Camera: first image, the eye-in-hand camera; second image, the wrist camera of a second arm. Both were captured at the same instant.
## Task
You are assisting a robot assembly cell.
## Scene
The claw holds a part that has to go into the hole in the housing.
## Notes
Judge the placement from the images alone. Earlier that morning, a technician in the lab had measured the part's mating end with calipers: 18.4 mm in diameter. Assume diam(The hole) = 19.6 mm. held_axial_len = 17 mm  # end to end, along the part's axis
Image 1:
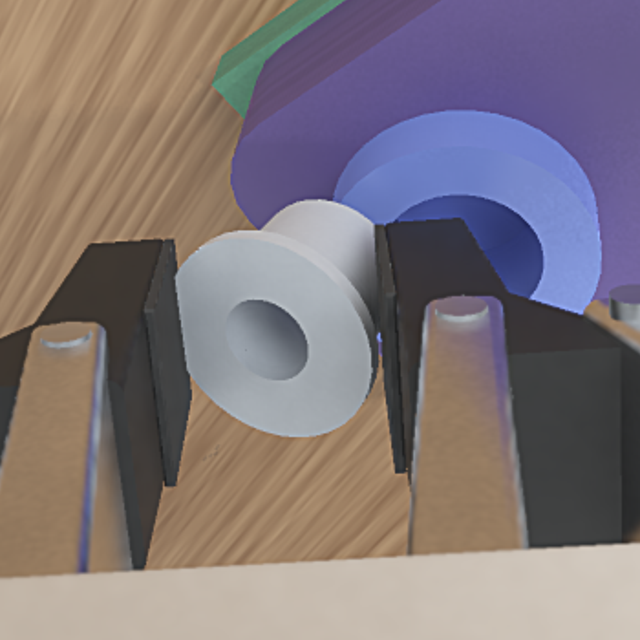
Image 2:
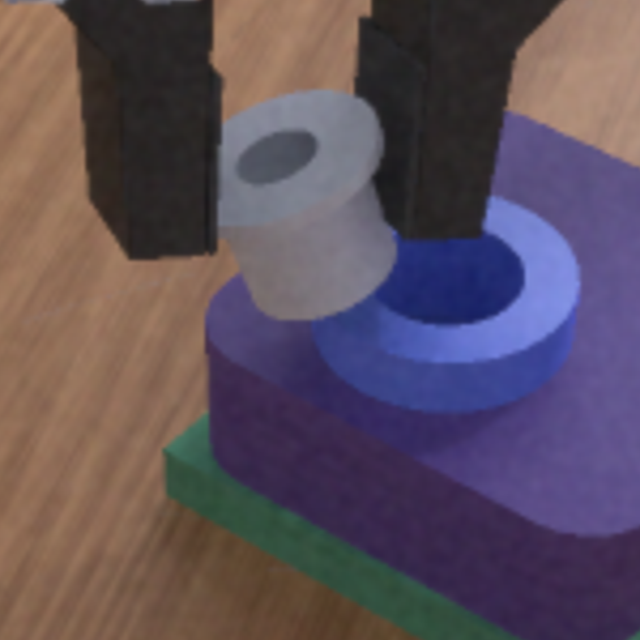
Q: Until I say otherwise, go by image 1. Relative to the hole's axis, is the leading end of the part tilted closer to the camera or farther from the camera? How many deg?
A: Farther, 6°
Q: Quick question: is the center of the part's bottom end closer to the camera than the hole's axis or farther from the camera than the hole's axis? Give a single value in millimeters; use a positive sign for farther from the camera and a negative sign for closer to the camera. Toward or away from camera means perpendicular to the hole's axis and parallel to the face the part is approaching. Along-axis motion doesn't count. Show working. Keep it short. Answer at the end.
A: Image 1: leading end at (330, 269), hole at (460, 262)
Image 2: leading end at (323, 269), hole at (445, 273)
Let g be the gap along the axis, d the offset away from image 1's camera, and s the offset to the right in image 1
s ≈ -15.3 mm
In image 1 it looks 1.7 mm out along the axis: 0.6 g + 0.8 d + 0.06 s = 1.7
In image 2 it looks -0.4 mm out along the axis: 0.77 g - 0.62 d + 0.15 s = -0.4
Solving: g = 3.2 mm, d = 0.9 mm
Answer: +0.9
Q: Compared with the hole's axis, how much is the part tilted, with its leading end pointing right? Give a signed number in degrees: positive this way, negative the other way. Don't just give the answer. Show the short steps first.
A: Leading end at (330, 269)
10 mm back along its center line: (293, 310)
If it were straight, that would be at (320, 323)
The difference has a component of 28.1 px left
At about 8.83 px/mm, that's 28.1 / 8.83 = 3.2 mm
Its back end leans asin(3.2 / 10) = 19° that way, so its leading end points right
Answer: +19
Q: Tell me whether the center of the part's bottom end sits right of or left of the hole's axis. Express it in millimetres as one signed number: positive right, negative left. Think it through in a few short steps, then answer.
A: Leading end at (330, 269), hole at (460, 262)
Gap along the axis ≈ 3.2 mm
Pushed straight in, it lands at (332, 253)
Its miss has a component of 127.7 px left
Scale that way ≈ 8.35 px/mm
Offset = 127.7 / 8.35 = 15.3 mm
Answer: -15.3
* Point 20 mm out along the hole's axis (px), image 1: (455, 374)
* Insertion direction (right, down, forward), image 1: [0.15, -0.57, 0.81]
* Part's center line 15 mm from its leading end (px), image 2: (282, 170)
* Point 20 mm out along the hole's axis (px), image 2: (453, 138)
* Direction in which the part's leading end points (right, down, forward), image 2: [0.32, 0.65, 0.69]
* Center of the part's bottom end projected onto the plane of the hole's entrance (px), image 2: (323, 290)
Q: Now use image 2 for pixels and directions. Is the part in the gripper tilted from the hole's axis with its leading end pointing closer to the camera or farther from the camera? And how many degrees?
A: Closer, 2°
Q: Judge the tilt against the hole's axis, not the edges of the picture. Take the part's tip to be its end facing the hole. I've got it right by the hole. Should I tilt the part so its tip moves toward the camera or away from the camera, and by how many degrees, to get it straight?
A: Tip away from the camera, 2°
